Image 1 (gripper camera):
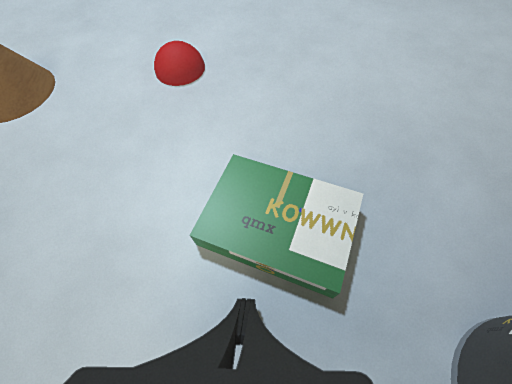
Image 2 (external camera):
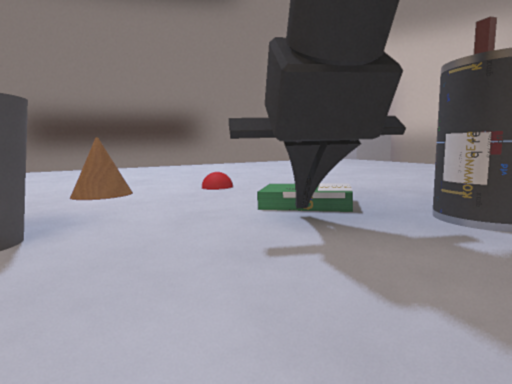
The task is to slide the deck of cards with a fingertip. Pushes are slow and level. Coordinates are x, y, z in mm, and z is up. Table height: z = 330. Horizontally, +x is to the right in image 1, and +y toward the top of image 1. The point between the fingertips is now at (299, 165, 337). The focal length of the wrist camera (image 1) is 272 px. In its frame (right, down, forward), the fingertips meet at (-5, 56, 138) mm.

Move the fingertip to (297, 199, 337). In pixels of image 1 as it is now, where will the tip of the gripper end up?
(245, 239)

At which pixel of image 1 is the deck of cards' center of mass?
(278, 219)

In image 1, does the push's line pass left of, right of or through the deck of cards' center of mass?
Left of it

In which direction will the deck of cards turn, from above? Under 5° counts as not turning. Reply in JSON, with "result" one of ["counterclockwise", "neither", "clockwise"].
{"result": "clockwise"}
